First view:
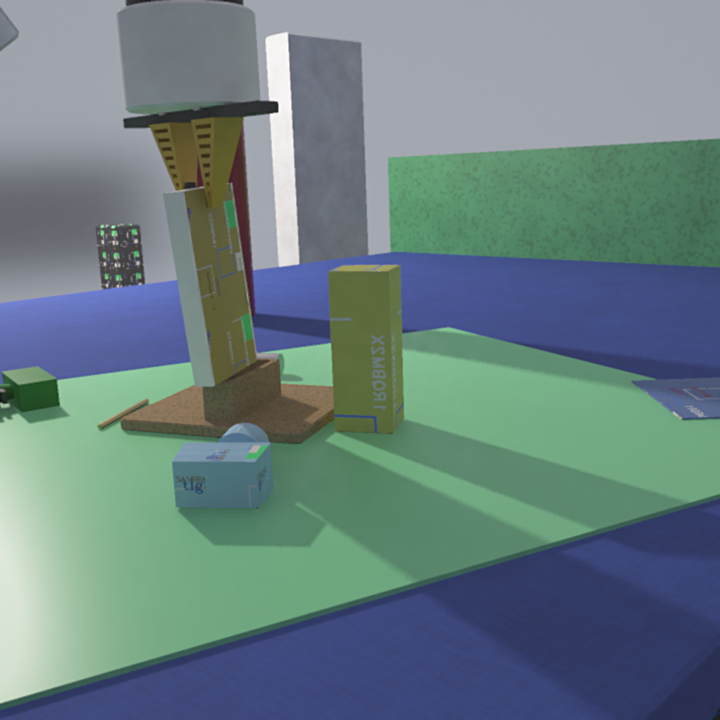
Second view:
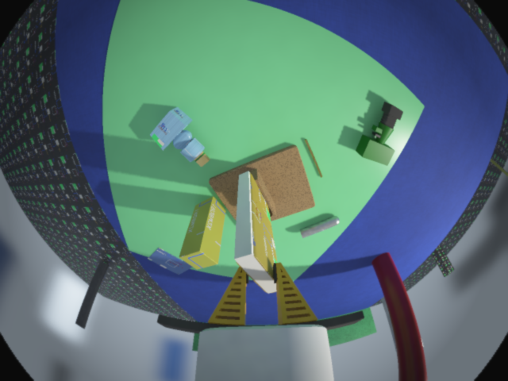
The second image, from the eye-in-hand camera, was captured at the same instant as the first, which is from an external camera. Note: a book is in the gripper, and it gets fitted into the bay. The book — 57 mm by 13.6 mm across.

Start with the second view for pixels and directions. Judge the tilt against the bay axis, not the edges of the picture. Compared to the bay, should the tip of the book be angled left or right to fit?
Right.

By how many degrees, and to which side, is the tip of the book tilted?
1.9° to the left

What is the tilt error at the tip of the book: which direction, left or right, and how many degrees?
Left, 1.9°

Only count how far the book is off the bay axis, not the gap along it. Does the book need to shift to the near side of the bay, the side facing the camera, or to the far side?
far

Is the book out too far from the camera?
No

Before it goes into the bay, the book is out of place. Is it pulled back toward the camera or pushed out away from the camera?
Pulled back

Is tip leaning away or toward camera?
away

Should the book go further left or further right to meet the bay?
right

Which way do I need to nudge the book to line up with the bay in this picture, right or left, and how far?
Right, 6 mm

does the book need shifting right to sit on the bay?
yes

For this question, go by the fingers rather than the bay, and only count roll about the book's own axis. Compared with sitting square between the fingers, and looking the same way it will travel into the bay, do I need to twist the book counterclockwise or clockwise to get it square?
clockwise

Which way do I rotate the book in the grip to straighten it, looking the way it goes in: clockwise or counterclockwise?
clockwise
